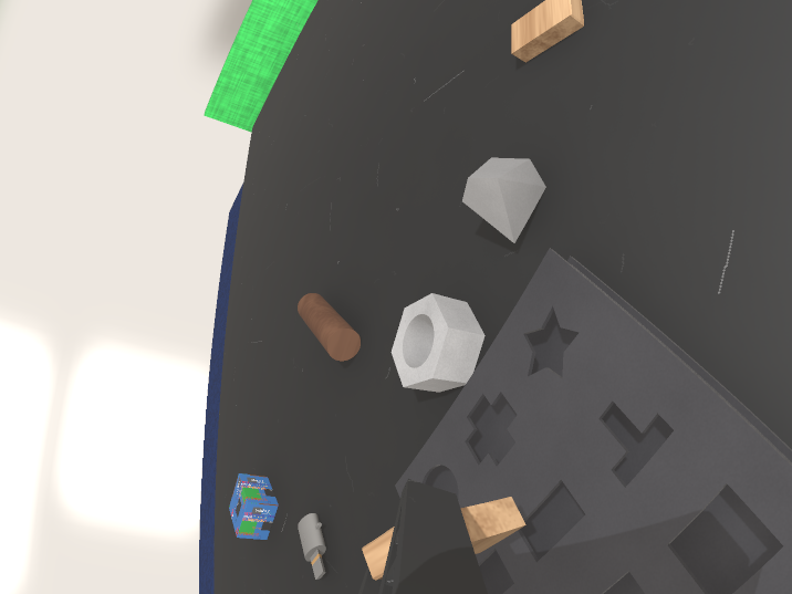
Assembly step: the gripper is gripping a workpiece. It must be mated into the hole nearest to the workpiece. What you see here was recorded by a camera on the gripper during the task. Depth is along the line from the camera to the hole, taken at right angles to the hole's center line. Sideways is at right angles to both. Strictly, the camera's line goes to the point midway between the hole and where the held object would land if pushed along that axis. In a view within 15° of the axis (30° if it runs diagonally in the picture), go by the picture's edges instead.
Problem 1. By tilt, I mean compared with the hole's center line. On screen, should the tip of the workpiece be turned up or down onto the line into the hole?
down

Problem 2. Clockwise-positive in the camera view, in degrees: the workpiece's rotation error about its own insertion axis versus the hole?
12°

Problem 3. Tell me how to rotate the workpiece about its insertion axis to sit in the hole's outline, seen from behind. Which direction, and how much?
Counterclockwise, 12 degrees

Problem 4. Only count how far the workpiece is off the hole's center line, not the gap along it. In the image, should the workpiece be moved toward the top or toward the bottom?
Bottom

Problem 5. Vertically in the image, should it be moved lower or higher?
Lower

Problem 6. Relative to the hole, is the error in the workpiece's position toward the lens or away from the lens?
Away from the lens

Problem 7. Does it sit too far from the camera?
Yes.

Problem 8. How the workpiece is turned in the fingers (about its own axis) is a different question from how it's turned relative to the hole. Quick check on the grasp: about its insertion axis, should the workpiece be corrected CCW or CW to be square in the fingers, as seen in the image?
CCW

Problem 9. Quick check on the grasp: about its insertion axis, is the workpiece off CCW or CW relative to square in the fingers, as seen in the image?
CW

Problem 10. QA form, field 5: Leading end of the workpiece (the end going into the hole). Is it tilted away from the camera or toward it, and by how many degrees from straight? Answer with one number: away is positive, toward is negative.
6°
